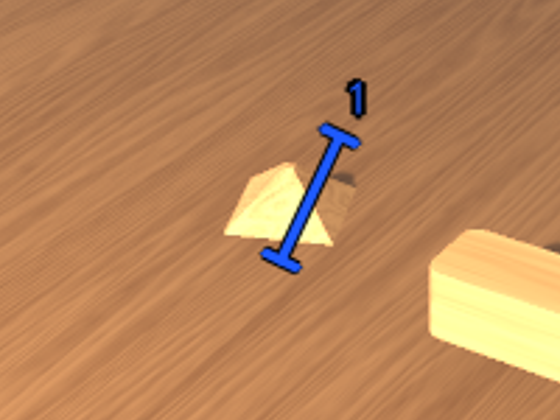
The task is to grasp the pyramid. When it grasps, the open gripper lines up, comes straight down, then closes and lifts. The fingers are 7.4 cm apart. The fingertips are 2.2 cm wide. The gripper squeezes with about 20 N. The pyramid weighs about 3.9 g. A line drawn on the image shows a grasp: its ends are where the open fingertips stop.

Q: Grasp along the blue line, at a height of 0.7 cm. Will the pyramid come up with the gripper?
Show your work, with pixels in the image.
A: Open fingertips: (281, 260) and (339, 136)
Way in: clear.
The fingers overlap it by 0.8 cm from their tips.
They meet a corner or a slope.
That's too steep for friction to hold.
Answer: No.
